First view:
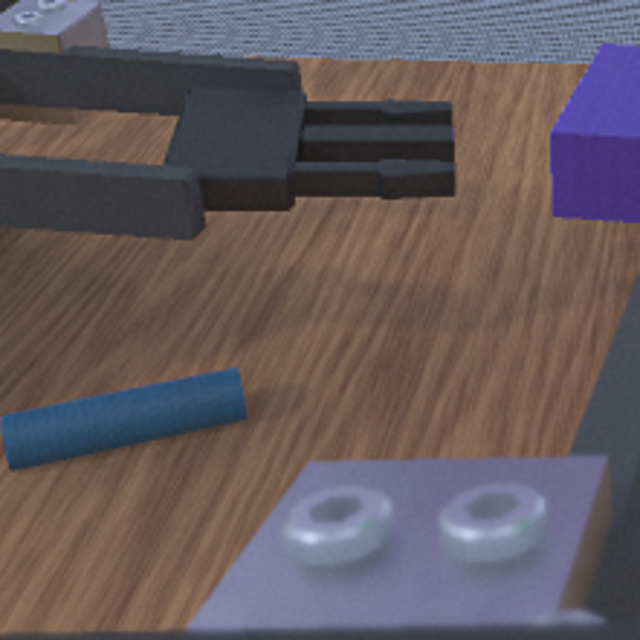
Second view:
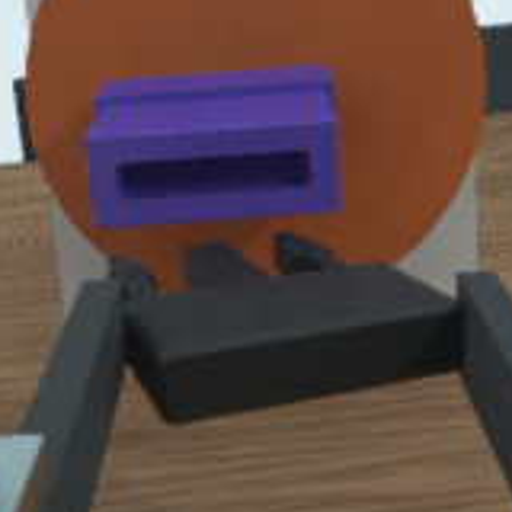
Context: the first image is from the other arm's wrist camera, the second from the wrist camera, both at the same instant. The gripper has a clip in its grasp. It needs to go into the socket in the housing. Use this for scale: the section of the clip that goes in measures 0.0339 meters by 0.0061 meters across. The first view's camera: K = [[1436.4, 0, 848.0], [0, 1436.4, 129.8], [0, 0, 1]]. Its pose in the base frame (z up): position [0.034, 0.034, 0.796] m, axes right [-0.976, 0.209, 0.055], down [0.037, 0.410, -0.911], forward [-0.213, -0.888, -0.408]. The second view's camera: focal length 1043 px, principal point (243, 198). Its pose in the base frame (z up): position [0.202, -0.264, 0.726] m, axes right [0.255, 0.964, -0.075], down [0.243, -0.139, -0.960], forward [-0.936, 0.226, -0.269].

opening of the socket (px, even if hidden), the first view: (577, 124)
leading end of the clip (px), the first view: (454, 147)
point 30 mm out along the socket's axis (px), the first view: (425, 114)
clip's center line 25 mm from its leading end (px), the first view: (320, 147)
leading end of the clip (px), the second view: (202, 261)
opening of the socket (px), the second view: (213, 175)
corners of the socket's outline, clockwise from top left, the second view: (114, 163), (309, 149), (311, 187), (119, 201)
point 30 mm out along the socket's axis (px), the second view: (208, 224)
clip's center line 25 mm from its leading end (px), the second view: (251, 303)
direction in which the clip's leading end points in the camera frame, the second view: [-0.30, -0.17, 0.94]
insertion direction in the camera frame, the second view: [0.00, -0.27, 0.96]
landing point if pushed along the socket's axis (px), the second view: (208, 216)
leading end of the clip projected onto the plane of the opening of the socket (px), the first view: (580, 156)
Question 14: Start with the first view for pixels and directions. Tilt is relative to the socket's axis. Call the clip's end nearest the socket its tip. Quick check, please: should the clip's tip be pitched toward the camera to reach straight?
Yes
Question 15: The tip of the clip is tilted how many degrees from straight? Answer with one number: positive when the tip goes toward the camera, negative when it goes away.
-18°
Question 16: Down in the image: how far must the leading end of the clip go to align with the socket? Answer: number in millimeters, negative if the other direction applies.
-6.1
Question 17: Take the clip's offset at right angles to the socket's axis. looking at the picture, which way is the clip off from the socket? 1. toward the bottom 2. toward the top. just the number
1
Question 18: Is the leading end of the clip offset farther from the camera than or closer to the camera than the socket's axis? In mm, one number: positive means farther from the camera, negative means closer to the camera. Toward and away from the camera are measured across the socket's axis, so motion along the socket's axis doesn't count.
4.7
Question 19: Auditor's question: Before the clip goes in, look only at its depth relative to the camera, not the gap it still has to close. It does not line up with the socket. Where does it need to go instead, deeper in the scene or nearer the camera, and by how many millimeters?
Nearer the camera, 4.7 mm
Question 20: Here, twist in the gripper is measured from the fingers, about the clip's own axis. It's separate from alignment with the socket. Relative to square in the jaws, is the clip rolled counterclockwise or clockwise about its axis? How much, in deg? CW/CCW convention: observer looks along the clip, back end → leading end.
3° counterclockwise
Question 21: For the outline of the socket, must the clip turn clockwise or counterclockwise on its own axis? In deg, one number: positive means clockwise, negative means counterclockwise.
-1
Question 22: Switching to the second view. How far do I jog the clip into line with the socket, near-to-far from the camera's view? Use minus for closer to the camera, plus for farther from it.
-7.7 mm
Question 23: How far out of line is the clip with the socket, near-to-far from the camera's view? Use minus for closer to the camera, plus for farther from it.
+7.7 mm
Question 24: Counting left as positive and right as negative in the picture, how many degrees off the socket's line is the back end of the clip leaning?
-17°
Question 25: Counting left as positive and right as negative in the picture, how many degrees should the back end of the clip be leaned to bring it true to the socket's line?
17°
